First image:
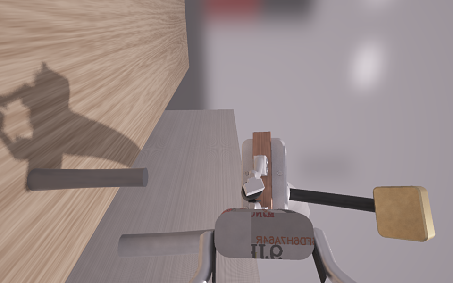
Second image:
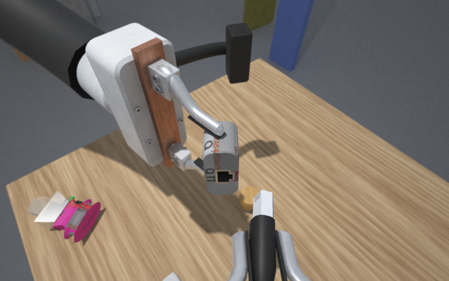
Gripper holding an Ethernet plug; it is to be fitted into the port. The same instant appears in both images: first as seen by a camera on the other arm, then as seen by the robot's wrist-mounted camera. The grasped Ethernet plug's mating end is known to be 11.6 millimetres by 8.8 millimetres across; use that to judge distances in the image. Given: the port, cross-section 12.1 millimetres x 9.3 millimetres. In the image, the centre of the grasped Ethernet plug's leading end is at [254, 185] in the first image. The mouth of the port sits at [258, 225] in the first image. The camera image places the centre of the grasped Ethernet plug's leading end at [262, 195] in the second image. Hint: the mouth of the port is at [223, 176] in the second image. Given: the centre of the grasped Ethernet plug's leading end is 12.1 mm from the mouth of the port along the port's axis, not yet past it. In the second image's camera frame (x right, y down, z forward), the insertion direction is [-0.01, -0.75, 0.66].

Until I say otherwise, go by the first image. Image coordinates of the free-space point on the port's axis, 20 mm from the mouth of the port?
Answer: [256, 221]
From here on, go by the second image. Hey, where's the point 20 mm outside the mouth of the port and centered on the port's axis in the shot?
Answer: [223, 207]
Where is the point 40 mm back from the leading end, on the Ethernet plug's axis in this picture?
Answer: [261, 271]
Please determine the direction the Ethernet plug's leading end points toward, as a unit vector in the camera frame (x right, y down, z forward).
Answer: [0.11, -0.76, 0.64]
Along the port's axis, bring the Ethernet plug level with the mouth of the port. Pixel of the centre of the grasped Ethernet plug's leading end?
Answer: [260, 177]
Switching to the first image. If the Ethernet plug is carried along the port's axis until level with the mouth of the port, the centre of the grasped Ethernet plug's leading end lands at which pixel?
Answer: [255, 185]
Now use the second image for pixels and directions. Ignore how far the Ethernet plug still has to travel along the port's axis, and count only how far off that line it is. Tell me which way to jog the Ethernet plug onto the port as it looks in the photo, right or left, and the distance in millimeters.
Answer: Left, 22.7 millimeters
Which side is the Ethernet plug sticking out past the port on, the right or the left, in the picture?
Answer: right
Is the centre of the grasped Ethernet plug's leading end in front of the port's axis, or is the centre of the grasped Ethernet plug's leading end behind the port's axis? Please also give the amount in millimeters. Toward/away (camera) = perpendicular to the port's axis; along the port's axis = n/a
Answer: behind, 3.0 mm
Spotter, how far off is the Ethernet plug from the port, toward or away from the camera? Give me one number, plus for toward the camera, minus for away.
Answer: -3.0 mm
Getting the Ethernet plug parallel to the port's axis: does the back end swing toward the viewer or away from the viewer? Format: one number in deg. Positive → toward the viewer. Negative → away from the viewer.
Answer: +1
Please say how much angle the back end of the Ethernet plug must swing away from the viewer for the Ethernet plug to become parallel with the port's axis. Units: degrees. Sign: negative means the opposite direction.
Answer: -1
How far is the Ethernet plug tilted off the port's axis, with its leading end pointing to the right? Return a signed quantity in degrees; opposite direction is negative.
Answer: +7
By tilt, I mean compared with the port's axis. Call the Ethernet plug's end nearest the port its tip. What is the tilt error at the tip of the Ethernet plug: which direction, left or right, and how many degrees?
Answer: Right, 7°
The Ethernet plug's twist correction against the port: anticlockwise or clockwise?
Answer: The twist correction is anticlockwise.
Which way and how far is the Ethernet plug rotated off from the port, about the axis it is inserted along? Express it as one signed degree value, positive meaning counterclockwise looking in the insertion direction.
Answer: -19°
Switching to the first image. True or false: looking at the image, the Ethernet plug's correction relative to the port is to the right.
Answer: True
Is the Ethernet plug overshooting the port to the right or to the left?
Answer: left
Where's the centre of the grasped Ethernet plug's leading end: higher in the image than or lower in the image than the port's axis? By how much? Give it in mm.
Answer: higher, 22.8 mm
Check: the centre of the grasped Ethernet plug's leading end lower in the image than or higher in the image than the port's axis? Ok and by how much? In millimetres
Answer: higher, 22.8 mm
